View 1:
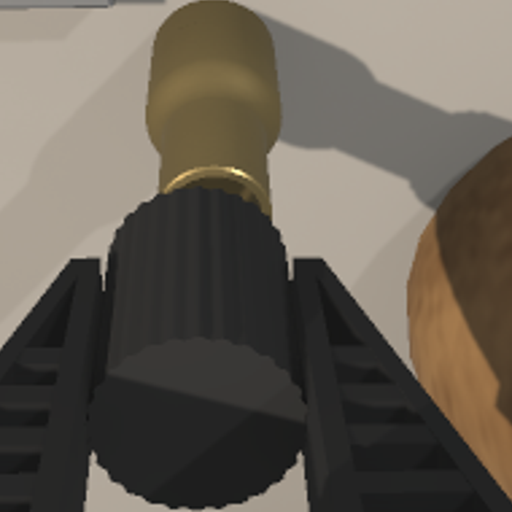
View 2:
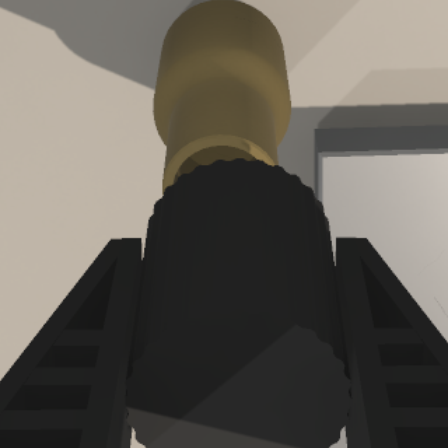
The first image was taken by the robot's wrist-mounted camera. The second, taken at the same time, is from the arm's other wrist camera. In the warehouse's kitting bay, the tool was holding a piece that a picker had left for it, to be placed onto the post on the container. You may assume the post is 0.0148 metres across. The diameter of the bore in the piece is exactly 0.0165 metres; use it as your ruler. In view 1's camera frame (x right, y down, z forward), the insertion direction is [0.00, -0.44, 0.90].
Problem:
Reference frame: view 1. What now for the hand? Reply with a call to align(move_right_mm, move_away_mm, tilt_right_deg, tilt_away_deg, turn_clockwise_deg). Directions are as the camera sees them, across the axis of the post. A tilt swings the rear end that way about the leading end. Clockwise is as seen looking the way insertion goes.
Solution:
align(2.0, 0.6, -1, 4, 0)
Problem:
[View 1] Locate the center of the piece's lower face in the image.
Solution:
(197, 263)
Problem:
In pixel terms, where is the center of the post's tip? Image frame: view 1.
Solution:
(214, 216)
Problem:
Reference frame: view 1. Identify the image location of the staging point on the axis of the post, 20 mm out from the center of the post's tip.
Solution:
(214, 327)
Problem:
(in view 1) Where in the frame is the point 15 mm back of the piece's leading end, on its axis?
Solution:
(197, 349)
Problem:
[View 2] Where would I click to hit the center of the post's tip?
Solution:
(221, 189)
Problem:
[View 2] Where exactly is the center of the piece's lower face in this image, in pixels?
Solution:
(238, 237)
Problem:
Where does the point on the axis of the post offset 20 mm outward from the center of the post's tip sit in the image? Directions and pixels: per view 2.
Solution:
(220, 282)
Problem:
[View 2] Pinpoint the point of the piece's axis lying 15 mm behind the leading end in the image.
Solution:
(238, 324)
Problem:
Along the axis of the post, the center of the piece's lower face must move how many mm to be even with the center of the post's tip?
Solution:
10 mm
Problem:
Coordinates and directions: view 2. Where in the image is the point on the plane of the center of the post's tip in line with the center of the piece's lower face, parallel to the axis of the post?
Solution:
(237, 193)
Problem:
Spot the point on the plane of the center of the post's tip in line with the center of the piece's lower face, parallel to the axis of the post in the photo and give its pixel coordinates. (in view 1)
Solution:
(198, 212)
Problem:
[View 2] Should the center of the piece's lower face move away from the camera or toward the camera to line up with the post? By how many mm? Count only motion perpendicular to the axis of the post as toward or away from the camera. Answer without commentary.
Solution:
1 mm toward
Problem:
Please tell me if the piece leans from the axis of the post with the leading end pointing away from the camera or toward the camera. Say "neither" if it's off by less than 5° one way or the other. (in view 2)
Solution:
neither
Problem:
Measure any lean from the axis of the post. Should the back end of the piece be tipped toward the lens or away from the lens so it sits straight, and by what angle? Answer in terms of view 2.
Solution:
Toward the lens, 4°
